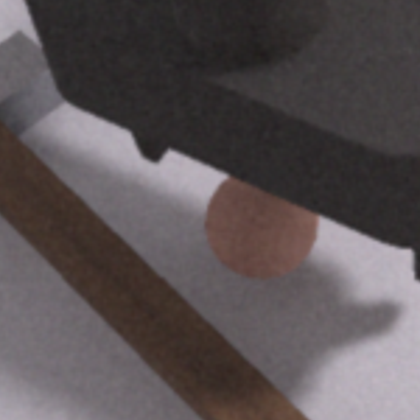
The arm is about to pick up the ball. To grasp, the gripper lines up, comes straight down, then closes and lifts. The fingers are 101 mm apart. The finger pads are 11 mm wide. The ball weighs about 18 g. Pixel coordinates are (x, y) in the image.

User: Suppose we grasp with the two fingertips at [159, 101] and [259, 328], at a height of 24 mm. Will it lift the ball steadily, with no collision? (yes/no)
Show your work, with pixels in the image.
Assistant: Way in: clear.
The fingers overlap it by 12 mm from their tips.
They meet a corner or a slope.
That's too steep for friction to hold.
Answer: no
